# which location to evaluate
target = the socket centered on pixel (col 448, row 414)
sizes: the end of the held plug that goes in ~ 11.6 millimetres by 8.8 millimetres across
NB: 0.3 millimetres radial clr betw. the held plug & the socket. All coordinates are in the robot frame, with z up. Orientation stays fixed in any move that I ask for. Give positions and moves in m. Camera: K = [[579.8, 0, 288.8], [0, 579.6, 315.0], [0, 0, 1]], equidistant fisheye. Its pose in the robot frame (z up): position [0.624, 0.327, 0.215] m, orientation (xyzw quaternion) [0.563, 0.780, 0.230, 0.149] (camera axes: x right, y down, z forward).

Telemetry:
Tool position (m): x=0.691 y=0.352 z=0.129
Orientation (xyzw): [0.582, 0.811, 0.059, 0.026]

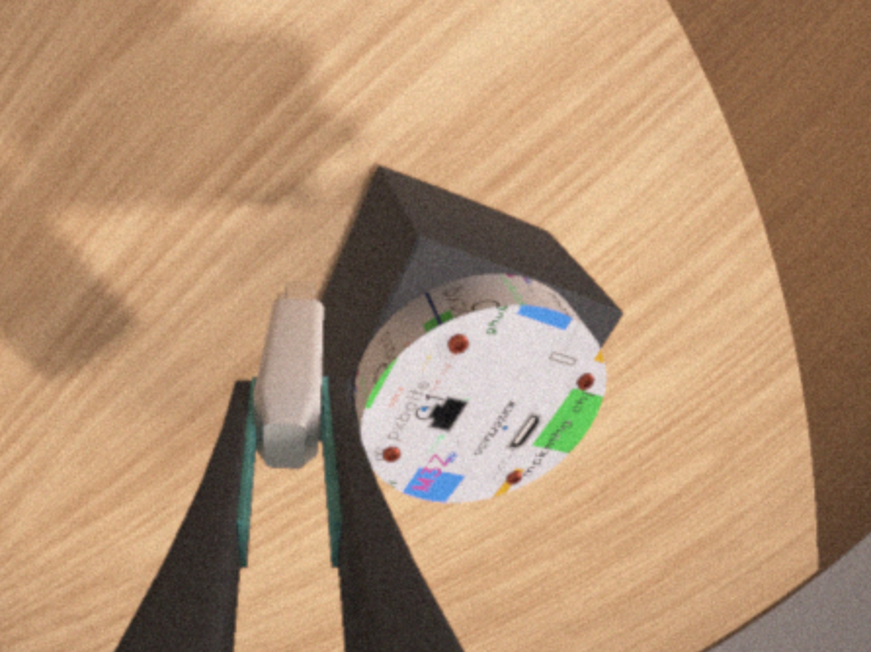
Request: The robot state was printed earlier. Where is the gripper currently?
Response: x=0.691 y=0.352 z=0.129

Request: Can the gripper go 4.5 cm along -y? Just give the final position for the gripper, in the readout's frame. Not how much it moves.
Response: x=0.691 y=0.307 z=0.129

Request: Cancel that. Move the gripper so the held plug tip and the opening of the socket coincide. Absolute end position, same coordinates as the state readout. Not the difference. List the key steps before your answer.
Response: Now at x=0.691 y=0.352 z=0.129
Move by x=0.025 y=0.056 z=-0.003
x: 0.691 + 0.025 = 0.716
y: 0.352 + 0.056 = 0.408
z: 0.129 - 0.003 = 0.126
=> x=0.716 y=0.408 z=0.126
